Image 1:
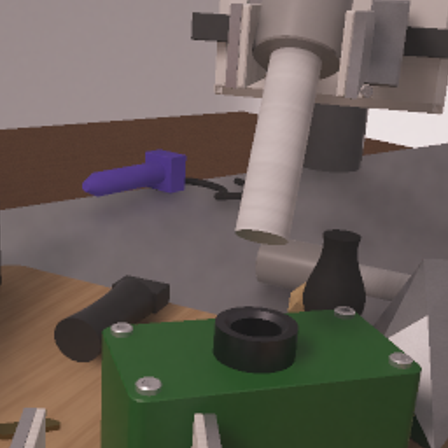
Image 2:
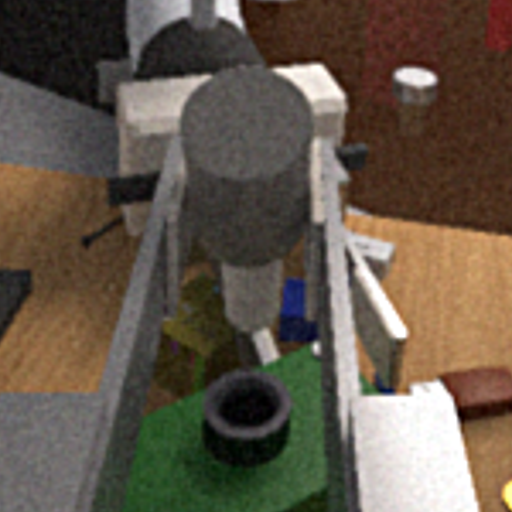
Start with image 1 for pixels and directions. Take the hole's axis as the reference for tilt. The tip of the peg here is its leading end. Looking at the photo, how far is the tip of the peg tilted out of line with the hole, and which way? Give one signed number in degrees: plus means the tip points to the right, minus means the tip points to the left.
-6°
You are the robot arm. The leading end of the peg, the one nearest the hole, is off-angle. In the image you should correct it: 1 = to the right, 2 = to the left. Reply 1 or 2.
1
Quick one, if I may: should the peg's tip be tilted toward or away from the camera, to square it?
Away
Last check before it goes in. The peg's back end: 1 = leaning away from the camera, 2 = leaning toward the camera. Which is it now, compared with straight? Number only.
1
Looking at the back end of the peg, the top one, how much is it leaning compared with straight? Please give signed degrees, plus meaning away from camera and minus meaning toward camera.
+31°
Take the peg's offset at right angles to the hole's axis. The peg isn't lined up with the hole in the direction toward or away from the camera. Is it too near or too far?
Too near
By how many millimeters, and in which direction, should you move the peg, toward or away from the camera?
4.5 mm away from the camera
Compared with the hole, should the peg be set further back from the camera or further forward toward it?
Further back
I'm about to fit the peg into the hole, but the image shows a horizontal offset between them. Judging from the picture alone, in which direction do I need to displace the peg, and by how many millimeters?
Right, 0.8 mm.
